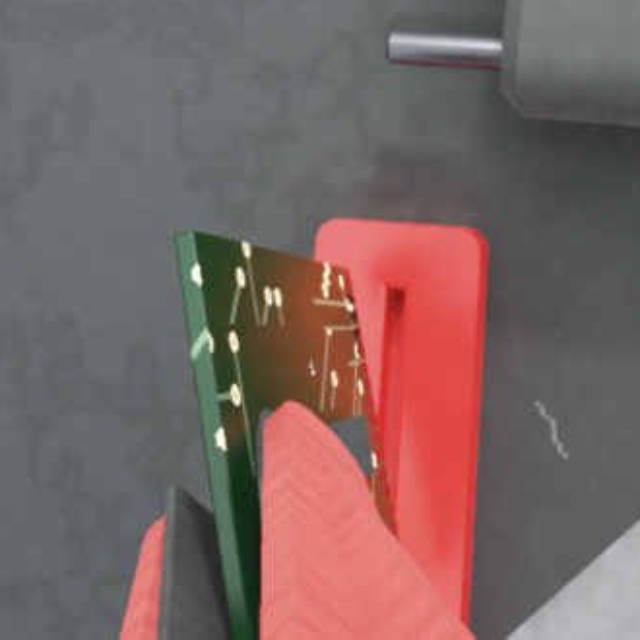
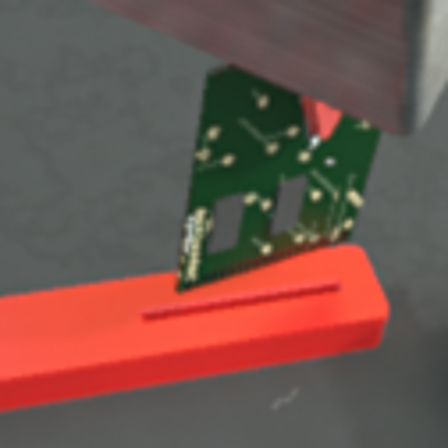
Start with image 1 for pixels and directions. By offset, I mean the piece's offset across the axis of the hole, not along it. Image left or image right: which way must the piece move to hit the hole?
Image left
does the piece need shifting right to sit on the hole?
no
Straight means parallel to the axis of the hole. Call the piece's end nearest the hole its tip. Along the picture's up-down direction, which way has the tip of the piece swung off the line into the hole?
Downward
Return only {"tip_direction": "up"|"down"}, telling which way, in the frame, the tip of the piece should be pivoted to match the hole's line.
{"tip_direction": "up"}
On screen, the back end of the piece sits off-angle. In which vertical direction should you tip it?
Down
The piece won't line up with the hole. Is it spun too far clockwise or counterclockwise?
It's spun 16° too far counterclockwise.
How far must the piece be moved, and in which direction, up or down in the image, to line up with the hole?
4 mm down
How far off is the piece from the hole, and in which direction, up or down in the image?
4 mm up
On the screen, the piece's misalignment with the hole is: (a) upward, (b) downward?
(a) upward
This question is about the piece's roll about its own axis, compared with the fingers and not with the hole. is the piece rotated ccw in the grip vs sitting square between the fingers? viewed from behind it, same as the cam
no
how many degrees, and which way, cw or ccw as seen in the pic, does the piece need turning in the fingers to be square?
31° ccw
